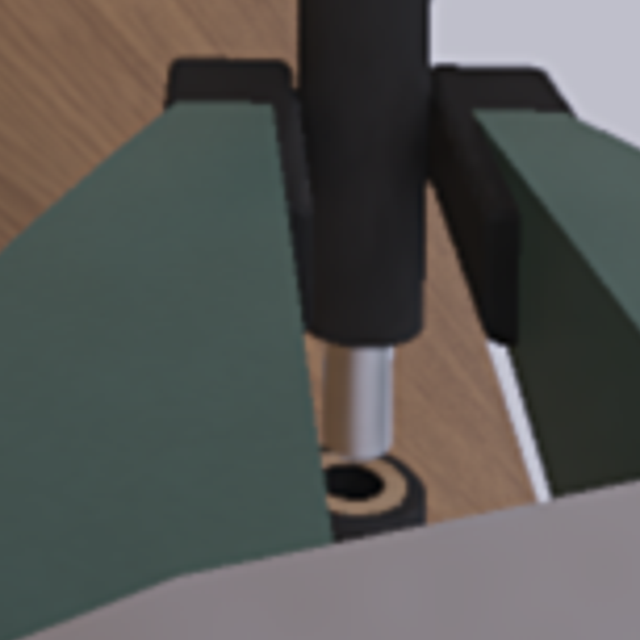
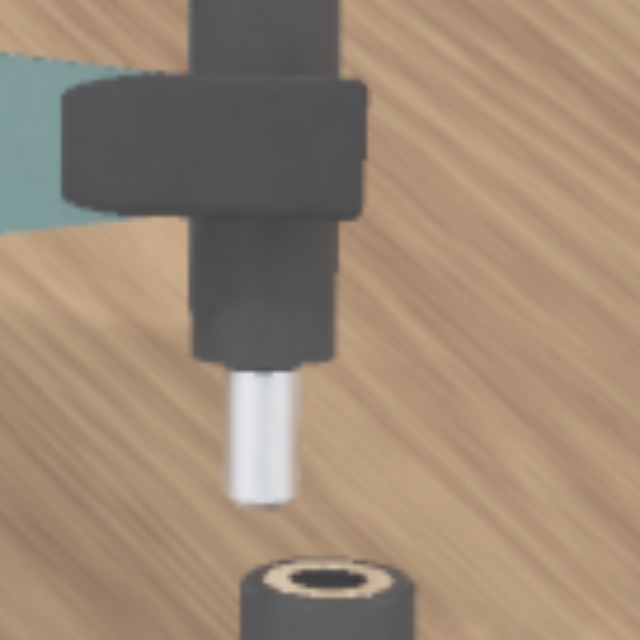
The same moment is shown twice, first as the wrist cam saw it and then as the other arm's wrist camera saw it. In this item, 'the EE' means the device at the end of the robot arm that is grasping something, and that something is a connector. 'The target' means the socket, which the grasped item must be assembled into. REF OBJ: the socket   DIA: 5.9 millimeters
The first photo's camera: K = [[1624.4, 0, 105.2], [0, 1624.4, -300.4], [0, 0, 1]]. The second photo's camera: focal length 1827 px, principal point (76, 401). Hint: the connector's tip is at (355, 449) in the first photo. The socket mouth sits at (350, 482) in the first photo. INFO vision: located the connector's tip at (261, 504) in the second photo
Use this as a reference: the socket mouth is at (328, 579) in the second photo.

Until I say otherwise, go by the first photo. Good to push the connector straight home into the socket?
Not yet. Shift the connector 4.9 mm farther from the camera. Then push it straight in.
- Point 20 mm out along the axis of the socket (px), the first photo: (354, 252)
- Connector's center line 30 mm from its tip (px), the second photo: (264, 86)
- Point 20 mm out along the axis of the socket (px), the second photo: (331, 308)
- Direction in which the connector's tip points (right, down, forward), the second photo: [0.01, 0.98, 0.19]
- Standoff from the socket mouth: 5.6 mm
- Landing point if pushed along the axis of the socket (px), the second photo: (261, 579)
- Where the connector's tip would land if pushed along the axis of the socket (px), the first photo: (354, 516)
